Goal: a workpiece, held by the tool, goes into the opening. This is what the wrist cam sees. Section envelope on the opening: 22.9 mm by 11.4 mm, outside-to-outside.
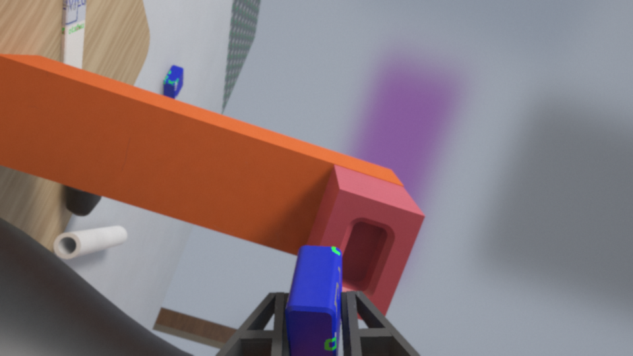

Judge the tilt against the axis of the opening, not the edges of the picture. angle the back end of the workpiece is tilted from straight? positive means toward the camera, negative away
-17°

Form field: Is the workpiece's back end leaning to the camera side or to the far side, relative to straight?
The back end leans 17° to the far side.

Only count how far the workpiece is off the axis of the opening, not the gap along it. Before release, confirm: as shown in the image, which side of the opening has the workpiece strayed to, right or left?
Left

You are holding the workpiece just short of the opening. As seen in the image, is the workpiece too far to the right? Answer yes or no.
No

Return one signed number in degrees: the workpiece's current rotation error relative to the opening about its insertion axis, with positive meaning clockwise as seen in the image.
-19

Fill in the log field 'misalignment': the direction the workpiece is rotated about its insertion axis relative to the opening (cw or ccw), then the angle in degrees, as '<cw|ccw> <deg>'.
ccw 19

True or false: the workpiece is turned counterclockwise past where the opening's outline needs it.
True

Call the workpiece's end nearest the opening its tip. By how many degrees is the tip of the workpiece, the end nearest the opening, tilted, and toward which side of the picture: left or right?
10° to the right

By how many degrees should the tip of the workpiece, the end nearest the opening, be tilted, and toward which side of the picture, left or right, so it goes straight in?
10° to the left

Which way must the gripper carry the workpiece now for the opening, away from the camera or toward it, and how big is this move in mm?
Away from the camera, 11 mm.

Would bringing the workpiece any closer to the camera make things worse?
Yes

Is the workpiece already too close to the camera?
Yes
